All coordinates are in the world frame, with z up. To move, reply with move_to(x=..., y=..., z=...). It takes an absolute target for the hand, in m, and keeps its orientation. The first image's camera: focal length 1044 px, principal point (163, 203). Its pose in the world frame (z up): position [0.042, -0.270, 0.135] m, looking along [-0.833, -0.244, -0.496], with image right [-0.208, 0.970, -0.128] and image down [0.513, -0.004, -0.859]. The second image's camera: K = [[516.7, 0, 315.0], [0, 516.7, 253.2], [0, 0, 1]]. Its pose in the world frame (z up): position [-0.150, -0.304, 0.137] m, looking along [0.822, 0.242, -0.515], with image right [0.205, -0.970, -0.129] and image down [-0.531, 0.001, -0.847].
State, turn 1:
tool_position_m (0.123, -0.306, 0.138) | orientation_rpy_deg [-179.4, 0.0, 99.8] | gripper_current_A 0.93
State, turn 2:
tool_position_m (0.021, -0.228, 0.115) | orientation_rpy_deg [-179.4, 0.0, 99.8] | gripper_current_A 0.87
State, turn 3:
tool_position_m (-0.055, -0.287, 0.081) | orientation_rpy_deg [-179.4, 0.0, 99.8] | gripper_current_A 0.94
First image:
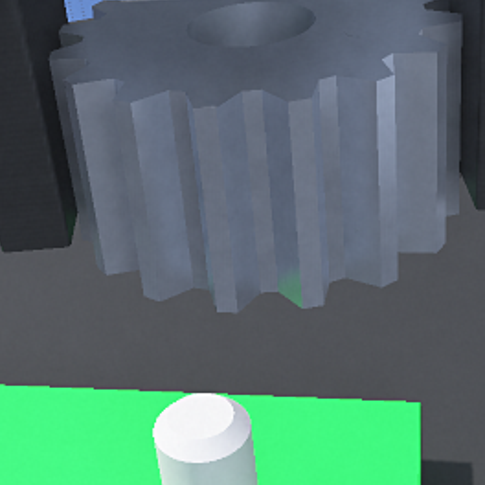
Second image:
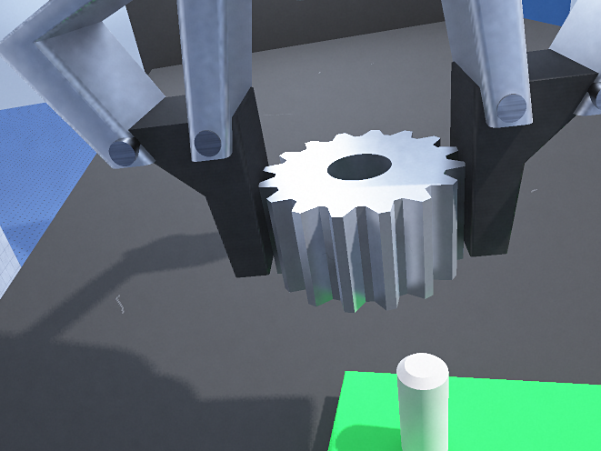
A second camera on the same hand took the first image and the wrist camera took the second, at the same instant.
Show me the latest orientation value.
[-179.4, 0.0, 99.8]
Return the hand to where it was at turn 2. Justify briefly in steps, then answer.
Now at (-0.055, -0.287, 0.081)
Move by (0.076, 0.059, 0.034)
x: -0.055 + 0.076 = 0.021
y: -0.287 + 0.059 = -0.228
z: 0.081 + 0.034 = 0.115
Final answer: move_to(x=0.021, y=-0.228, z=0.115)
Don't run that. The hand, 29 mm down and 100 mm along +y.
move_to(x=-0.055, y=-0.187, z=0.052)
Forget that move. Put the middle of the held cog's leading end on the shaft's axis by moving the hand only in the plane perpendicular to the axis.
move_to(x=-0.056, y=-0.298, z=0.081)
